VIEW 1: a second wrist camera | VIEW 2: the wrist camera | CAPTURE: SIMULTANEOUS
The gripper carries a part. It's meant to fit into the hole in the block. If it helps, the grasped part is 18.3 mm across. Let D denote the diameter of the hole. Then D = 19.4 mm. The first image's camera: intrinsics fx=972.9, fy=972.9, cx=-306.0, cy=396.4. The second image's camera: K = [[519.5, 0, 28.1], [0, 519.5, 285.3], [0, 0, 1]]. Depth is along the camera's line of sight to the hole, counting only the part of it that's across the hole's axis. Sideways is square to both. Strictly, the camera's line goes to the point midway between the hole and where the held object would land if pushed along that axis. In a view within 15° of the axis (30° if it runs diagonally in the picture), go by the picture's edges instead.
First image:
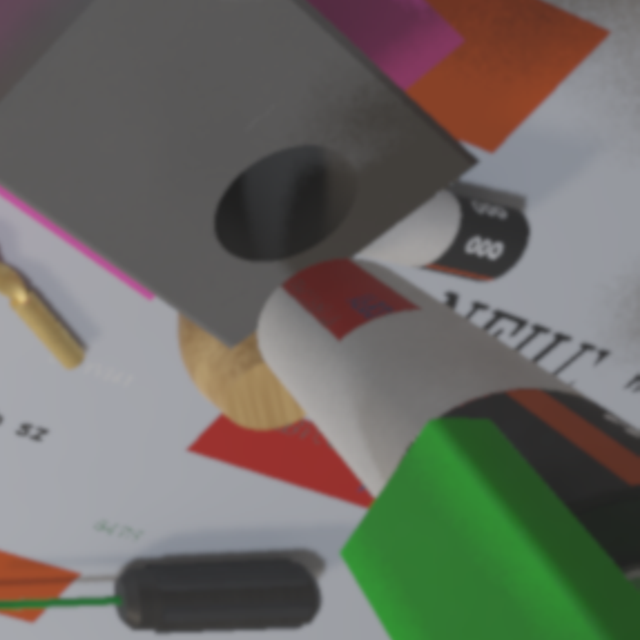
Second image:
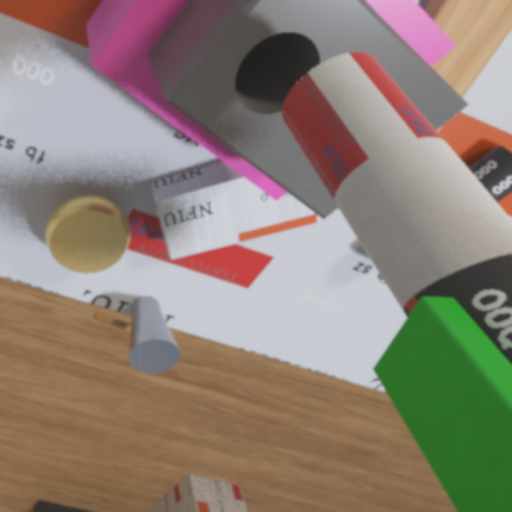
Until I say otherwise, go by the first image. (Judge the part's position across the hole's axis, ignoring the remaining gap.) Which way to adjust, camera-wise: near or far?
Near.

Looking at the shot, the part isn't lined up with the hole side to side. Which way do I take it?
Right

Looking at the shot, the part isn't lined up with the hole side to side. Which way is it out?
Left

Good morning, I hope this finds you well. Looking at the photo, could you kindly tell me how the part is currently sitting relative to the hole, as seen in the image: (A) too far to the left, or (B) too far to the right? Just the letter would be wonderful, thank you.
A

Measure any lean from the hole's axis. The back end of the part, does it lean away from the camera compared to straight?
No

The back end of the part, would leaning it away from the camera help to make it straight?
Yes
